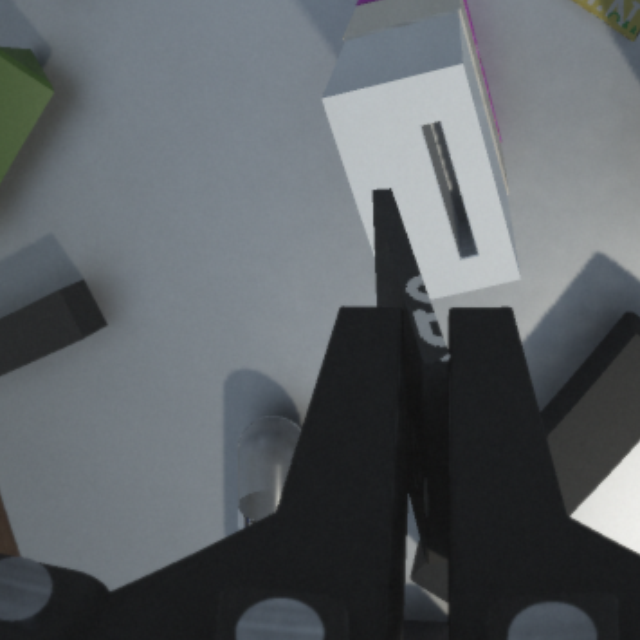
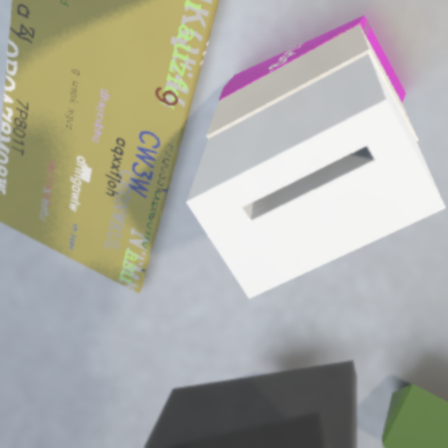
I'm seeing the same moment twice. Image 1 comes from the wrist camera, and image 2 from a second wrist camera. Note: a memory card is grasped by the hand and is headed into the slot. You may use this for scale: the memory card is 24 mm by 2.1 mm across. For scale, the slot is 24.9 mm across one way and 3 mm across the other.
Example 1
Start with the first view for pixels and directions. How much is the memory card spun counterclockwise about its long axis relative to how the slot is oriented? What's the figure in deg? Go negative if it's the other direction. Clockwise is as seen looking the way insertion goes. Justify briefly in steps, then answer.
Across its leading end, its midline runs from (375, 283) to (394, 282)
Matched to the slot, that would run from (376, 285) to (393, 280)
So it's rolled about 15° clockwise
So: -15

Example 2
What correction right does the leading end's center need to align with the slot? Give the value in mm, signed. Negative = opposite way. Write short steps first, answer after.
Leading end at (384, 283), slot at (450, 193)
Gap along the axis ≈ 39.8 mm
Pushed straight in, it lands at (400, 147)
Its miss has a component of 51.7 px left
Scale that way ≈ 6.27 px/mm
Offset = 51.7 / 6.27 = 8.2 mm
So: 8.2

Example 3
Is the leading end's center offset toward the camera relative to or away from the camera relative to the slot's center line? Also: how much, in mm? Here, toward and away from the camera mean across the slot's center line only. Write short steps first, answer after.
The first view: leading end at (384, 283), slot at (450, 193)
The second view: leading end at (262, 381), slot at (306, 184)
Let g be the gap along the axis, d the offset away from the first view's camera, and s the offset to the right in the first view
s ≈ -8.2 mm
In the first view it looks 10.3 mm out along the axis: 0.44 g + 0.89 d + 0.06 s = 10.3
In the second view it looks 25.0 mm out along the axis: 0.41 g - 0.16 d - 0.9 s = 25.0
Solving: g = 40.0 mm, d = -7.6 mm
So: 7.6 mm toward

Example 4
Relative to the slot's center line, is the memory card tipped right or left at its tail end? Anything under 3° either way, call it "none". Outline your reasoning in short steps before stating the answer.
Leading end at (384, 283)
30 mm back along its center line: (433, 458)
If it were straight, that would be at (363, 469)
The difference has a component of 69.1 px right
At about 12.09 px/mm, that's 69.1 / 12.09 = 5.7 mm
Its tail end leans asin(5.7 / 30) = 11° that way, so its leading end points left
So: Right

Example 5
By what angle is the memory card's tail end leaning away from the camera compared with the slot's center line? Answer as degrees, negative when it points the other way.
-2

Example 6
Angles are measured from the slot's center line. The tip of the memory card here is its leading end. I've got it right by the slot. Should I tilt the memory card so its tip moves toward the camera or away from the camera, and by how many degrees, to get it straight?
Tip toward the camera, 2°
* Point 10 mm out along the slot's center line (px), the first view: (451, 222)
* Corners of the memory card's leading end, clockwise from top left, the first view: (372, 188), (391, 187), (396, 365), (379, 367)
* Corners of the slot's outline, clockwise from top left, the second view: (241, 208), (366, 146), (374, 160), (250, 221)
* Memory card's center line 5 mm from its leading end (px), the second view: (257, 402)
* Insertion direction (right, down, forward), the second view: [0.08, -0.33, 0.94]
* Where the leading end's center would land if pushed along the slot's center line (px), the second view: (273, 233)

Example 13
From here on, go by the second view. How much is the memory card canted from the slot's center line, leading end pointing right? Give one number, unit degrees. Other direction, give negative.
5

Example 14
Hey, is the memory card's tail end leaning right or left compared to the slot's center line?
Left
